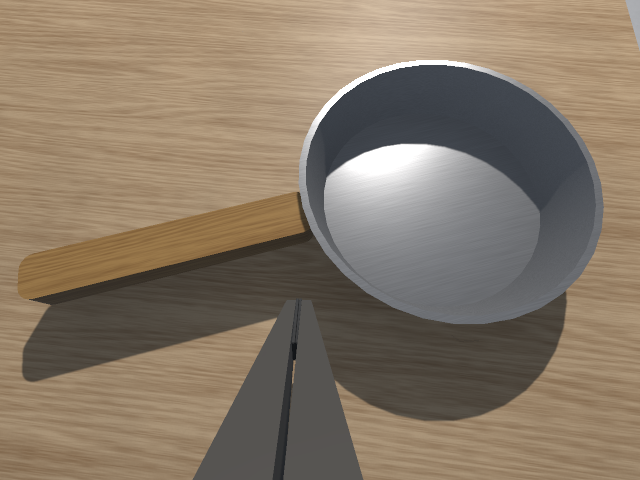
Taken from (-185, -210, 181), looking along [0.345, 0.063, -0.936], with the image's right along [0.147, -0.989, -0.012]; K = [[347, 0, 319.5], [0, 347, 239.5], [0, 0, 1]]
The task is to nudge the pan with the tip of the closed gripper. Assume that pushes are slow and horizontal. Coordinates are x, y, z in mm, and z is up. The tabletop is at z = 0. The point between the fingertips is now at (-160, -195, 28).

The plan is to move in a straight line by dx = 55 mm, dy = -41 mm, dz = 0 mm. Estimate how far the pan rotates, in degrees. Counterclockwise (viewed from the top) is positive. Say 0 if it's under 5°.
0

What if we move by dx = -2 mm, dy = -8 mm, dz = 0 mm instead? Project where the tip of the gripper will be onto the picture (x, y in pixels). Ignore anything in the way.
(315, 313)
